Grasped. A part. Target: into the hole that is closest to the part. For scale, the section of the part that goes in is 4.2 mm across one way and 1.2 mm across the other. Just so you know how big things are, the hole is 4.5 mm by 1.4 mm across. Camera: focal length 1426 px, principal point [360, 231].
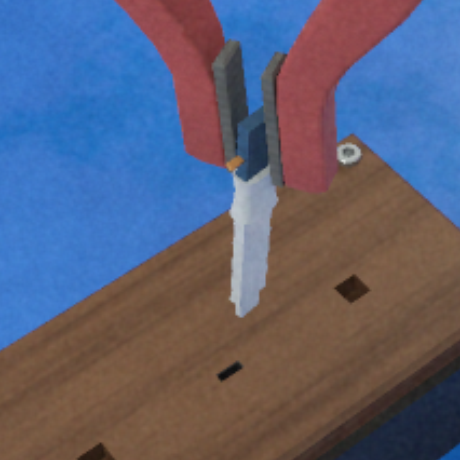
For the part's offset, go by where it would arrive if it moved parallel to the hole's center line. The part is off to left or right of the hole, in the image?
Right

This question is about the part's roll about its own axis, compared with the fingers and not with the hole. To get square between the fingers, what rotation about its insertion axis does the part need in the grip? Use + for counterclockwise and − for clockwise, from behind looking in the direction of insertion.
20°

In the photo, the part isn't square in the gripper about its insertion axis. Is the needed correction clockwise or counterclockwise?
Counterclockwise

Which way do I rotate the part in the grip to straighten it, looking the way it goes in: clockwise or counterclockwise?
counterclockwise

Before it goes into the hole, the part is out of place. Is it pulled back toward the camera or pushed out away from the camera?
Pushed out

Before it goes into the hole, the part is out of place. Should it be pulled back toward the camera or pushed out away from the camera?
Pulled back

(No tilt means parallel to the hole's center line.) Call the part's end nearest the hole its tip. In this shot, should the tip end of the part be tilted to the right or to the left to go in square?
It should be tilted to the right.

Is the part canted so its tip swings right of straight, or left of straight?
Left

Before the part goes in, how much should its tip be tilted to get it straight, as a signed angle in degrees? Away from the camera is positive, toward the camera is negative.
-3°
